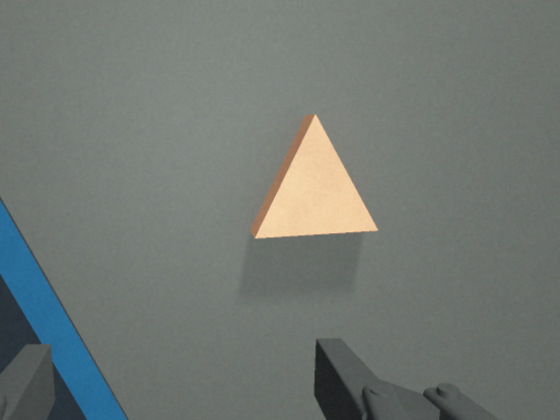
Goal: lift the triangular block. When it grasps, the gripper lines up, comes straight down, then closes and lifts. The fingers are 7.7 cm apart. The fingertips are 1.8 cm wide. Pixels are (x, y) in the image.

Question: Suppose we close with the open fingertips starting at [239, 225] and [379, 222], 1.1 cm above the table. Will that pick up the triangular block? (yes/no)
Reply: yes
